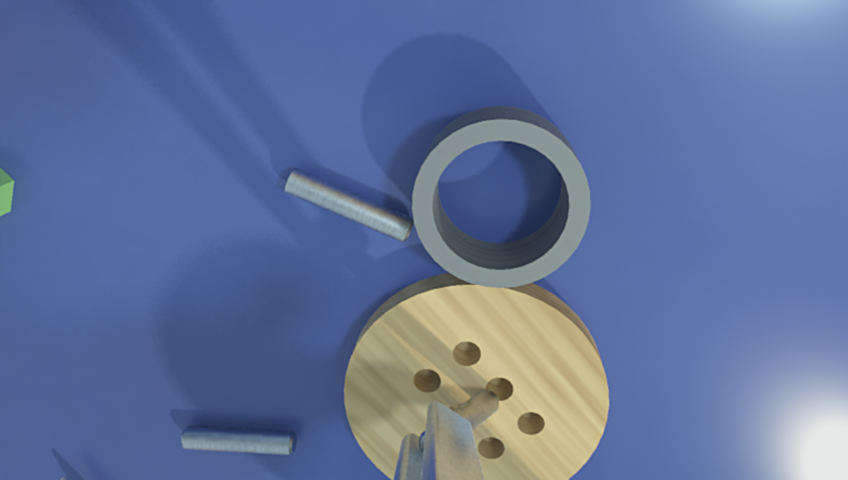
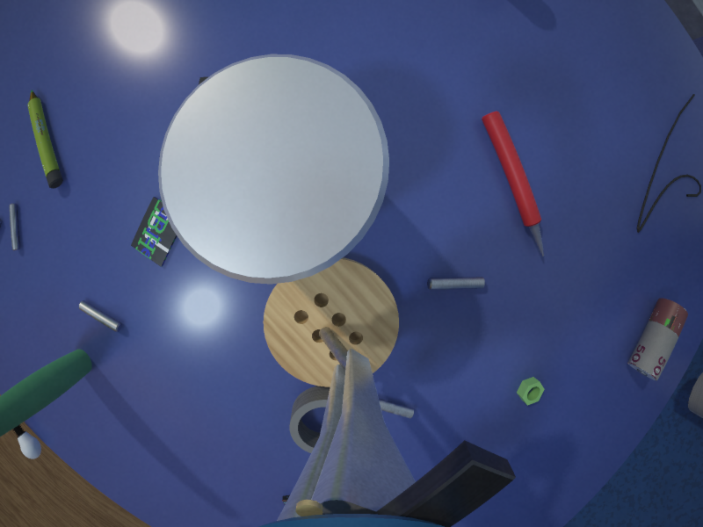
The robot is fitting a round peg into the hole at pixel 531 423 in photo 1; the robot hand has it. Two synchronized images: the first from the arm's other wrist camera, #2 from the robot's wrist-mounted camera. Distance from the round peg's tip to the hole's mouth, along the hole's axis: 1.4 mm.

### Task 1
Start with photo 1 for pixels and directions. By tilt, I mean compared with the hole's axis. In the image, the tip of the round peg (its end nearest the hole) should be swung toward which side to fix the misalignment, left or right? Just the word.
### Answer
left
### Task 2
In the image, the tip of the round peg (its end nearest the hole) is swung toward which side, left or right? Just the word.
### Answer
right
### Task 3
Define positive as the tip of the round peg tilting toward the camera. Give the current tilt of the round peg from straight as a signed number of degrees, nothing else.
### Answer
-18
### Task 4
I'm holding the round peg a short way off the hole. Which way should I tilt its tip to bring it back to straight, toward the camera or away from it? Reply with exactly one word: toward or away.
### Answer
toward
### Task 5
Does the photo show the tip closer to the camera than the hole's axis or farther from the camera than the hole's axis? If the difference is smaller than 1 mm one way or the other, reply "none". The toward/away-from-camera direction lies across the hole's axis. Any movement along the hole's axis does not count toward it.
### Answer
closer
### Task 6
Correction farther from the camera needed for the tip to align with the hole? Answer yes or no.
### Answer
yes
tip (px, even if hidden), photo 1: (488, 401)
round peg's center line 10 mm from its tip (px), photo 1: (473, 412)
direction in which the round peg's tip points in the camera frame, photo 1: [0.46, -0.07, 0.89]
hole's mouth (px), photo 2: (301, 317)
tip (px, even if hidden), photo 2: (324, 331)
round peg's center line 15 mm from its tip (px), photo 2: (336, 347)
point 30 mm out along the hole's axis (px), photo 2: (296, 336)
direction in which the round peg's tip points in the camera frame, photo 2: [-0.46, -0.36, 0.81]
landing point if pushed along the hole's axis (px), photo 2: (324, 330)
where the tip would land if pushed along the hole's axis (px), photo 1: (488, 398)
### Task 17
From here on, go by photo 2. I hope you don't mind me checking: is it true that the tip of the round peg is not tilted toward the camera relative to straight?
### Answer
No
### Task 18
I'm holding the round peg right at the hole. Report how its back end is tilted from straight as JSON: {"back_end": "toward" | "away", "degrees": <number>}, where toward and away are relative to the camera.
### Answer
{"back_end": "away", "degrees": 13}
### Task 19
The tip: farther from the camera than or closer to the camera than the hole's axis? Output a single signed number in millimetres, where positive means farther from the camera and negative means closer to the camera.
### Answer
+6.0
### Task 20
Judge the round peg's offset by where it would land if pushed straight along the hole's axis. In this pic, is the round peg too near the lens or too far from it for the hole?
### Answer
Too far
